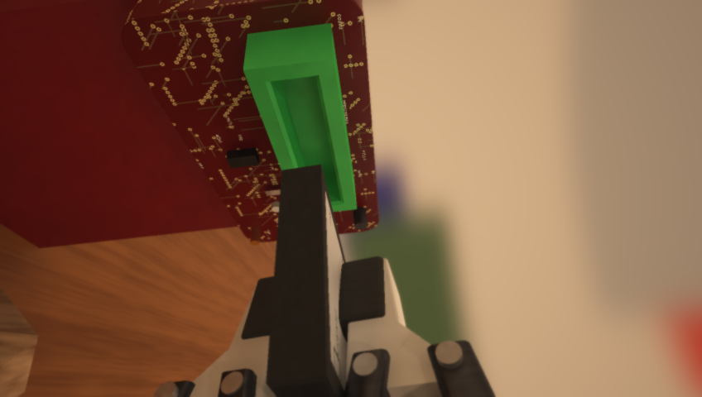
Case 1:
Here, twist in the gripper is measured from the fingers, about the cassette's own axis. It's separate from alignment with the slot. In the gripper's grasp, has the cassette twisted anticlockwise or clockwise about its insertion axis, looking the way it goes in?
Clockwise
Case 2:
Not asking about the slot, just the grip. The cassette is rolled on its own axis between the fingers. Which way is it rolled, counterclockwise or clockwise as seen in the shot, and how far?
Clockwise, 9°
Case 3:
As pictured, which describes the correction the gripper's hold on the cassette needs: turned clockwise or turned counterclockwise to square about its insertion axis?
It needs to be turned counterclockwise.
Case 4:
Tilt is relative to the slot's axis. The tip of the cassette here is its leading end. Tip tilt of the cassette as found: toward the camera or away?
As found, the tip is tilted 10° away from the camera.
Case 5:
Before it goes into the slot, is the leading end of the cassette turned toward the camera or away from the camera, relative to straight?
away
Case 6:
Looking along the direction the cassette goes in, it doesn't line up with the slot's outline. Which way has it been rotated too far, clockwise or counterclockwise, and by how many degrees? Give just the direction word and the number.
counterclockwise 2
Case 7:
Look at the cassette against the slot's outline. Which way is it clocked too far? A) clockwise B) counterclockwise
B
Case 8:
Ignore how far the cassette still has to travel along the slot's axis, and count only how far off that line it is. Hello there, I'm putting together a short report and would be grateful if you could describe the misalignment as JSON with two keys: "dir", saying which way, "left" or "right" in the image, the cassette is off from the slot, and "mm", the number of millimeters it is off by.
{"dir": "right", "mm": 3}
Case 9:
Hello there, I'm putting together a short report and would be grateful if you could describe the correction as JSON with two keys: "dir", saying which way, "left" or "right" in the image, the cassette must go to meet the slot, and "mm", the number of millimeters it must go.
{"dir": "left", "mm": 3}
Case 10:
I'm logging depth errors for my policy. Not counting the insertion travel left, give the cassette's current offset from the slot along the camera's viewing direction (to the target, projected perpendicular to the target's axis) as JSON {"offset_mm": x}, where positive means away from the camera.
{"offset_mm": -1}
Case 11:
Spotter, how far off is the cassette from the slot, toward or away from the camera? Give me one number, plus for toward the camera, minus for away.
+1 mm
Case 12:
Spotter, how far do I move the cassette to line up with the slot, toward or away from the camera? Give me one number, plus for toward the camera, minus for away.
-1 mm
